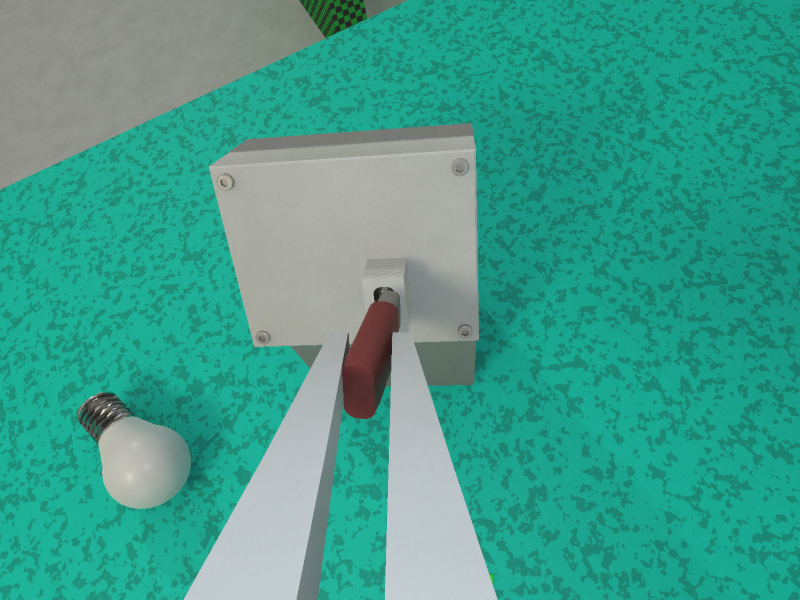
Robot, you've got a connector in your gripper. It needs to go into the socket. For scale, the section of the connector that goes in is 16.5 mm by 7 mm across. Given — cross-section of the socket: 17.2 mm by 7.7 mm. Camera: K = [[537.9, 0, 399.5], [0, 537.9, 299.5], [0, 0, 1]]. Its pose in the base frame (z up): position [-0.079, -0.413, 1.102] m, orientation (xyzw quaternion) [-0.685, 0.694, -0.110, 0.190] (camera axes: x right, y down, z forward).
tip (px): x=390, y=310
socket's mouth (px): x=385, y=308
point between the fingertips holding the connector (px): x=370, y=342
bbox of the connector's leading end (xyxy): [380, 290, 400, 330]
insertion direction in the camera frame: [0.08, -0.48, 0.87]
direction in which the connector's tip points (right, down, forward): [0.18, -0.49, 0.85]
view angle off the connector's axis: 33°
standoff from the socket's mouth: 2.4 mm
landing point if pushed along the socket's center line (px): x=391, y=307
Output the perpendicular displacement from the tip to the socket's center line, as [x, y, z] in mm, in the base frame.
[-0.1, 2.0, -0.2]
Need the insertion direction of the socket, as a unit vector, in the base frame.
[0.80, 0.00, -0.60]
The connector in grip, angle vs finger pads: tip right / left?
right
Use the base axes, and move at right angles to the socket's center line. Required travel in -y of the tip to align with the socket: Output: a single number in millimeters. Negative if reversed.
-2.0
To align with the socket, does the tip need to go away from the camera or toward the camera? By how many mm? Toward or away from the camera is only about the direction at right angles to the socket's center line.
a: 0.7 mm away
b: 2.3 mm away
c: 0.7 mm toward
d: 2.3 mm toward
a
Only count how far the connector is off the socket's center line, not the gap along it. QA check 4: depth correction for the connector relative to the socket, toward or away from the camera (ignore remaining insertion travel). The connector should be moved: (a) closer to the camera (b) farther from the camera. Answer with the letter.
b
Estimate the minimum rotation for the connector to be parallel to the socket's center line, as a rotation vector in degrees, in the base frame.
[4, 1, 5]
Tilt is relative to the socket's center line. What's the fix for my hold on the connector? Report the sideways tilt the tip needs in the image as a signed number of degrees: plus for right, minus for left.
-6°
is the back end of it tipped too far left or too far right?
left
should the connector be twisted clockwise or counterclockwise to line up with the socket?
counterclockwise
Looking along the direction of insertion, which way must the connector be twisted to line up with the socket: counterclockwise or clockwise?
counterclockwise
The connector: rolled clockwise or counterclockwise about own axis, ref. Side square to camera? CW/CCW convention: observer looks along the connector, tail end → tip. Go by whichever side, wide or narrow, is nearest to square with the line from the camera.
counterclockwise
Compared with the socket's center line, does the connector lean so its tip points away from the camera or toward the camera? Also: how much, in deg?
toward, 2°
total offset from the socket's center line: 2.1 mm
